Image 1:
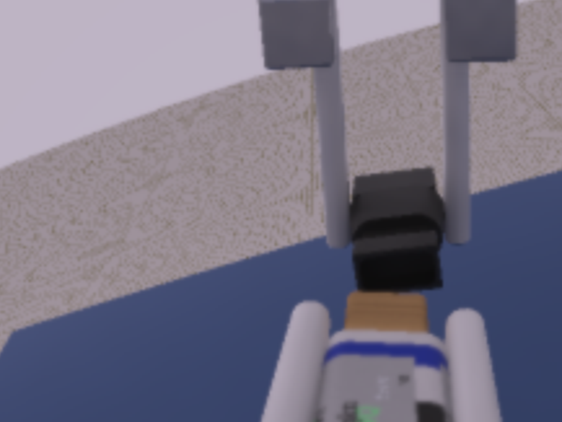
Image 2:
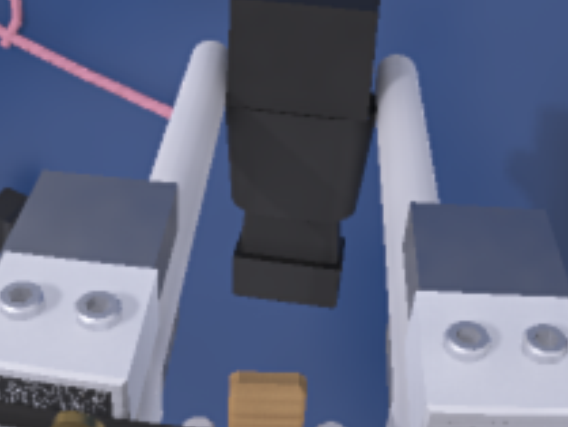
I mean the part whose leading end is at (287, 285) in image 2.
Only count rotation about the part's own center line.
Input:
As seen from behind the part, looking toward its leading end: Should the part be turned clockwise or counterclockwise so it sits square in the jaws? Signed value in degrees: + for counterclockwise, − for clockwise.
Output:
+5
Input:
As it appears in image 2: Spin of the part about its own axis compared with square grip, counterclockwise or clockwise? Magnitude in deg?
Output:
clockwise, 5 deg
